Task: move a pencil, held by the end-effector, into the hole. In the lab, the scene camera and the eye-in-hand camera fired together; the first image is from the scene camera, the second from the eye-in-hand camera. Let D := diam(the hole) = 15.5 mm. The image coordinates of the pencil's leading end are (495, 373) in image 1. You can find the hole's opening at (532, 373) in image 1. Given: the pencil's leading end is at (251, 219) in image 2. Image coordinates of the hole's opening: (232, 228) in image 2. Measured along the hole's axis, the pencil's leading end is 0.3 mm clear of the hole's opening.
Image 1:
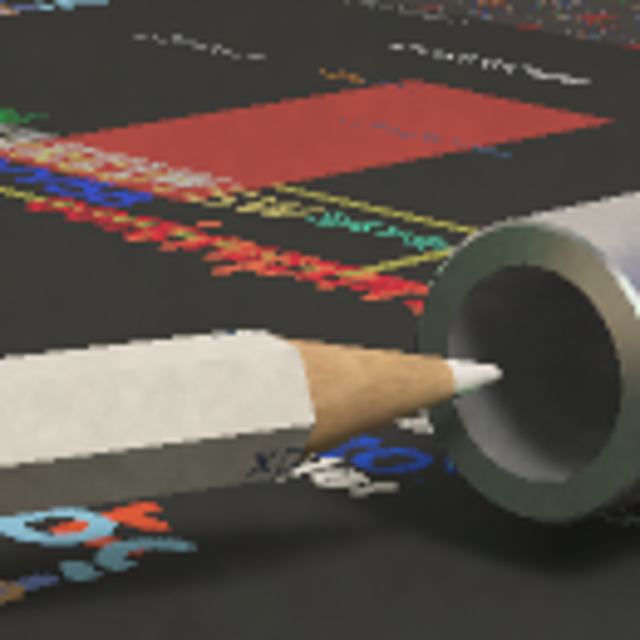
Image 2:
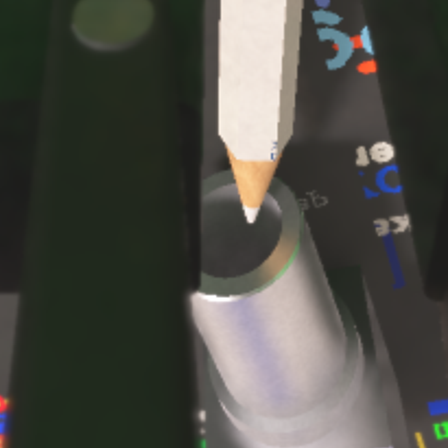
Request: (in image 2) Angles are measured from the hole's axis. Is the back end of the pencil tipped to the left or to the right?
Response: right
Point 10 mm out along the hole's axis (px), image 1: (445, 396)
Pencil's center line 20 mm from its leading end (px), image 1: (260, 404)
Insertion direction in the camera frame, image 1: [0.64, -0.11, 0.76]
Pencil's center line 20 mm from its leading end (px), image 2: (255, 127)
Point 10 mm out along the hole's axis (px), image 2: (214, 186)
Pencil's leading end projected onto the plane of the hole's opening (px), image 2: (251, 221)
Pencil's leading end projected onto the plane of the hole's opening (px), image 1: (498, 372)
